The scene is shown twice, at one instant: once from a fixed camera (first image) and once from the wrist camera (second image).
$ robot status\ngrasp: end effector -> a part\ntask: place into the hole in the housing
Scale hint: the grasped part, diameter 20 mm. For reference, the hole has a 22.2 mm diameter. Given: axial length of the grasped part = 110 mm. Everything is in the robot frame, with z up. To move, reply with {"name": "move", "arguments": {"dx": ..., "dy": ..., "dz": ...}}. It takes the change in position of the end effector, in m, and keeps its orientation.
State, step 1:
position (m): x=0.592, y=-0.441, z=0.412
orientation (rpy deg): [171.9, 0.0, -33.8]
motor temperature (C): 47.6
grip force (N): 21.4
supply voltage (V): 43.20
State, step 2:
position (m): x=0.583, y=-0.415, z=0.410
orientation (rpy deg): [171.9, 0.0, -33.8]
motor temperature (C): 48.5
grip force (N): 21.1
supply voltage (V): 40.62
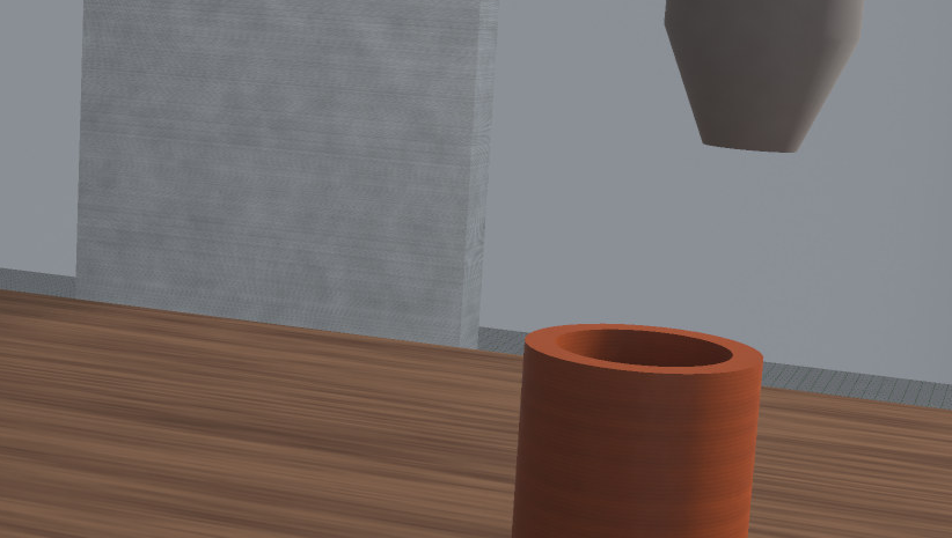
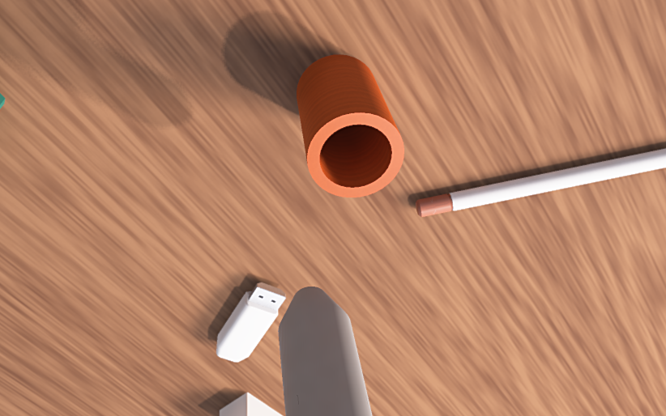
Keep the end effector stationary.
{"name": "move", "arguments": {"dx": 0.000, "dy": 0.000, "dz": 0.000}}

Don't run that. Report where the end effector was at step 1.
x=0.592, y=-0.441, z=0.412

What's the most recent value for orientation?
[171.9, 0.0, -33.8]
